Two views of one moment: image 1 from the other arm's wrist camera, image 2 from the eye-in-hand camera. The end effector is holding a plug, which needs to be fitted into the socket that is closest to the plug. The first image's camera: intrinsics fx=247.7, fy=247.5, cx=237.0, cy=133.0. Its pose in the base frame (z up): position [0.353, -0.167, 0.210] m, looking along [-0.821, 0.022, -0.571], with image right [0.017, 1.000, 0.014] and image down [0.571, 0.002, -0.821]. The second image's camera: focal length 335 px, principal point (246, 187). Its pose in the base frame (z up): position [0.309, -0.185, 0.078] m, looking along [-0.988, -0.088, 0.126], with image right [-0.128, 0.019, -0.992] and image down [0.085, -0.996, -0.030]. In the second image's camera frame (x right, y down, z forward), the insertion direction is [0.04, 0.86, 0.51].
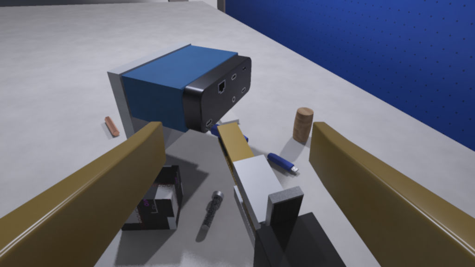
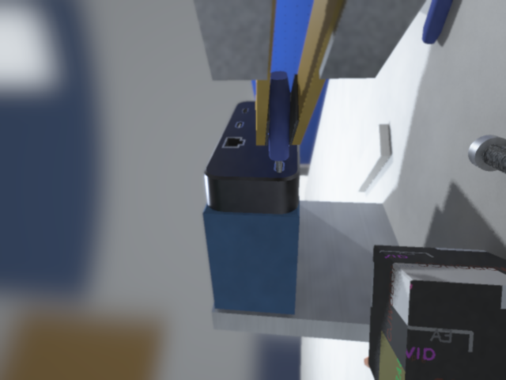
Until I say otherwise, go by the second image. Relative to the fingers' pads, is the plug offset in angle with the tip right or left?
right

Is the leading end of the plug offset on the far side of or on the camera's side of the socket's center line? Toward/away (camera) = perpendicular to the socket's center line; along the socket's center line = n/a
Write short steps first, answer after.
The second image: tip at (278, 167), socket at (279, 166)
The first image: tip at (208, 126), socket at (209, 122)
Let g be the gap along the axis, d the offset away from the second image's camera, and s the offset to the right in the second image
s ≈ -0.2 mm
In the second image it looks -0.4 mm out along the axis: 0.89 g + 0.46 d = -0.4
In the first image it looks 3.7 mm across the axis (down is positive): -0.62 d + 0.78 s = 3.7
Solving: g = 2.8 mm, d = -6.2 mm
Final answer: camera's side

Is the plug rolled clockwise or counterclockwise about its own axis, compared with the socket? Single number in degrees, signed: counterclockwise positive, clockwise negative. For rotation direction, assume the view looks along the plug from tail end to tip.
6

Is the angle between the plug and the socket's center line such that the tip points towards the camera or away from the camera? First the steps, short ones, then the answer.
Tip at (278, 167)
30 mm back along its center line: (278, 105)
If it were straight, that would be at (279, 100)
The difference has a component of 3.9 px towards the camera
At about 0.76 px/mm, that's 3.9 / 0.76 = 5.1 mm
Its tail end leans asin(5.1 / 30) = 10° that way, so its tip points away from the camera
Final answer: away
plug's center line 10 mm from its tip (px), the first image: (216, 129)
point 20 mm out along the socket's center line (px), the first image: (227, 127)
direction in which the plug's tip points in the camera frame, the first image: [-0.82, -0.33, 0.46]
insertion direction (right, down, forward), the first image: [-0.91, -0.25, 0.34]
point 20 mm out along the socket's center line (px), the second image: (279, 125)
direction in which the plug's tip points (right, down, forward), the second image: [0.06, 0.76, 0.65]
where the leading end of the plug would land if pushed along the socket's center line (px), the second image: (278, 172)
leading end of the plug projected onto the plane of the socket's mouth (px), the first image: (205, 125)

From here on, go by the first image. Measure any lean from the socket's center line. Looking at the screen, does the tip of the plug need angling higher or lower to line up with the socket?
Lower

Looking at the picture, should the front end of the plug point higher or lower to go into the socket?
lower
